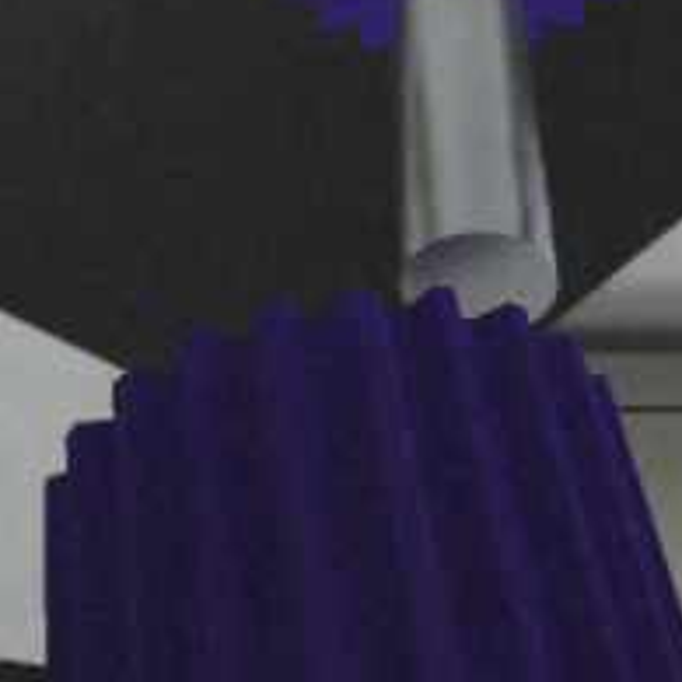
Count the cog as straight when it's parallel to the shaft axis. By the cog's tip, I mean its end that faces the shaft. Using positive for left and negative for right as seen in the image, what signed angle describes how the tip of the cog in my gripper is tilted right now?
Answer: 10°
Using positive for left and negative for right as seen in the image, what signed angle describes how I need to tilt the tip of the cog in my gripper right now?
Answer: -10°
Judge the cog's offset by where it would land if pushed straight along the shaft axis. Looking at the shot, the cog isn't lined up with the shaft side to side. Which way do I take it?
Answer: Right
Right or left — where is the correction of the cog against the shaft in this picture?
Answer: Right
